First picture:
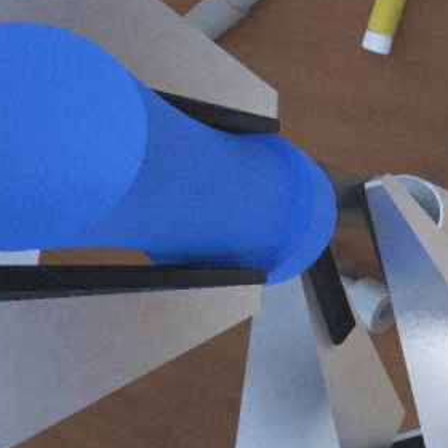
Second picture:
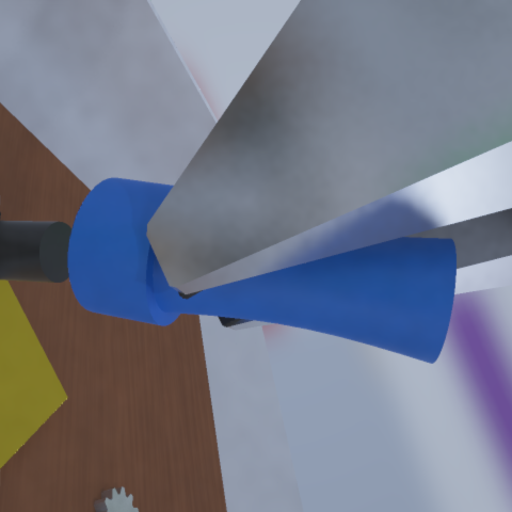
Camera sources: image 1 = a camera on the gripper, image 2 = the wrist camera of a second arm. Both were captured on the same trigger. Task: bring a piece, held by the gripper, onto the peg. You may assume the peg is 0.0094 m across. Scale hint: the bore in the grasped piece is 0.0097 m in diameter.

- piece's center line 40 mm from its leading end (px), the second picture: (399, 293)
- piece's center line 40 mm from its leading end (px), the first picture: (59, 149)
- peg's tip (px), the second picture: (59, 252)
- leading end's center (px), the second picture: (107, 245)
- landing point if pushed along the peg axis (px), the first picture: (292, 217)
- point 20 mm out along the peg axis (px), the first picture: (219, 169)
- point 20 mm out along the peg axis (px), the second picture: (182, 256)
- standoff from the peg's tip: 10.5 mm
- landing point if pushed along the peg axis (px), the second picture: (42, 243)
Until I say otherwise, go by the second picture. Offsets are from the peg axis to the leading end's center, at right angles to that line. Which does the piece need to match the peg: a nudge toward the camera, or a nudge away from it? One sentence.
It needs a nudge away from the camera.
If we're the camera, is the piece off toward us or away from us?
toward us
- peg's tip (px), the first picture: (294, 187)
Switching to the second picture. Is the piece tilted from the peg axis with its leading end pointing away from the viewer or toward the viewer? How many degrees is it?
toward, 1 degree
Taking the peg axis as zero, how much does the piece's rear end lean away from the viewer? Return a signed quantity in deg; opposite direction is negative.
1
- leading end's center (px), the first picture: (257, 212)
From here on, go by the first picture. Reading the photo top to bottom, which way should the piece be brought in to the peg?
Toward the top
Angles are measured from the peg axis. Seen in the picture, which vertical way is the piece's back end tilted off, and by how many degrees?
Up, 4°
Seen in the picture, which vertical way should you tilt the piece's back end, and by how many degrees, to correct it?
Down, 4°
